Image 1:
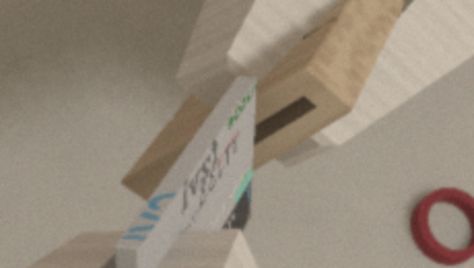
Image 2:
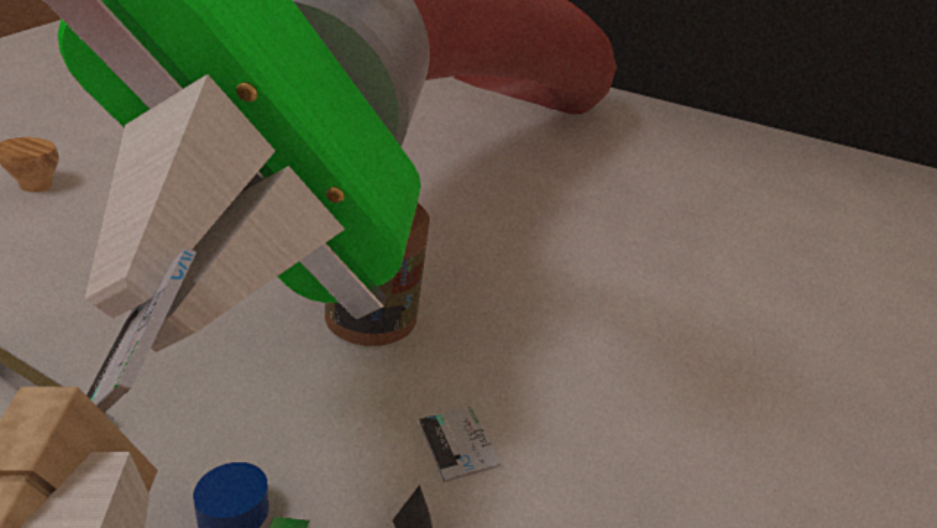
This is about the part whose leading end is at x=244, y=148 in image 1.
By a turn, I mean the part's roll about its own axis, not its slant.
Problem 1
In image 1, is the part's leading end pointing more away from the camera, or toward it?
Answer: Away
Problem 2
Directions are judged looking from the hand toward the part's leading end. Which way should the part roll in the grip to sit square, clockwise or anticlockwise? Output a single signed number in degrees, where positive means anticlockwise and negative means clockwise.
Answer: 15
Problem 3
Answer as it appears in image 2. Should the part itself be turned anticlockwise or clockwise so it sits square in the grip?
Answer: Clockwise
